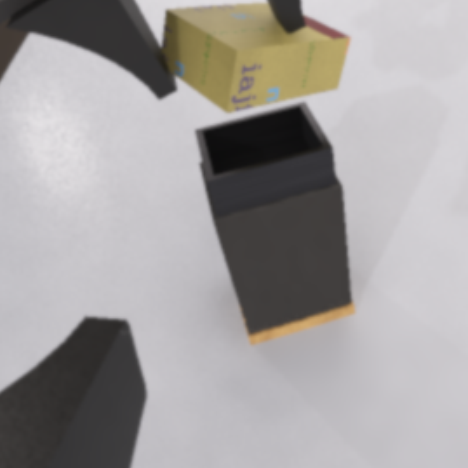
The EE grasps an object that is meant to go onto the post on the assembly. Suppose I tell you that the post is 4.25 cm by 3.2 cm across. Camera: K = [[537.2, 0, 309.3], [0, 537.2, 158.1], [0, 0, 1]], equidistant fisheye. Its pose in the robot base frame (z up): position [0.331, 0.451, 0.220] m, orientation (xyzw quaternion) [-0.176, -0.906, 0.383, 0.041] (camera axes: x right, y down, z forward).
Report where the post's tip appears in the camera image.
[259, 138]
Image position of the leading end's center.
[249, 76]
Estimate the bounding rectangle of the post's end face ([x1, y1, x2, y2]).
[194, 101, 333, 181]
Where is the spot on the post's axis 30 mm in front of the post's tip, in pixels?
[245, 60]
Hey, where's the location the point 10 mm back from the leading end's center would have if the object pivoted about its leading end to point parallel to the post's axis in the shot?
[245, 49]
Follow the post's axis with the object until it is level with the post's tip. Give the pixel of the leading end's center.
[259, 129]
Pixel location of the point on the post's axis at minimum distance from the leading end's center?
[249, 84]
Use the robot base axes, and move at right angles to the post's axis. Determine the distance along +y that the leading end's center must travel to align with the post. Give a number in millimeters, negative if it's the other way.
+4.7
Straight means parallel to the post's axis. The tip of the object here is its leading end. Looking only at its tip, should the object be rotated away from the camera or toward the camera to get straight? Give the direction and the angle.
Away from the camera, 4°
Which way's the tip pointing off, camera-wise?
Toward the camera.
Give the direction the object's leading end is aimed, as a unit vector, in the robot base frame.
[0.34, 0.13, -0.93]
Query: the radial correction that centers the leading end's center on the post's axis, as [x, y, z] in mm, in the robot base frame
[1.4, 4.7, 0.6]
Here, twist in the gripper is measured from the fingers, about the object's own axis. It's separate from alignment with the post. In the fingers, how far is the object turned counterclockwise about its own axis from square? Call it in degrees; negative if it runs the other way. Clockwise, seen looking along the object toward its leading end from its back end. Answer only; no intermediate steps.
+28
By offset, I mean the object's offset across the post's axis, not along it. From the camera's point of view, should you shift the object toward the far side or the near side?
The near side
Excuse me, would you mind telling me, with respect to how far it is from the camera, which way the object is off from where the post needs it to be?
Too far from the camera
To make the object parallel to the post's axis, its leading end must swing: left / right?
right
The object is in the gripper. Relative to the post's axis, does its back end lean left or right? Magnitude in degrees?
19 deg right
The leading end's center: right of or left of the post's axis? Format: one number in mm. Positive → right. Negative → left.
+0.5
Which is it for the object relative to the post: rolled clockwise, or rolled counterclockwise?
counterclockwise
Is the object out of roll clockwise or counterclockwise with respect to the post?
counterclockwise
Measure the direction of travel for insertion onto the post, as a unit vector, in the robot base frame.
[0.01, 0.13, -0.99]
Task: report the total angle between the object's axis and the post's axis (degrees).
19
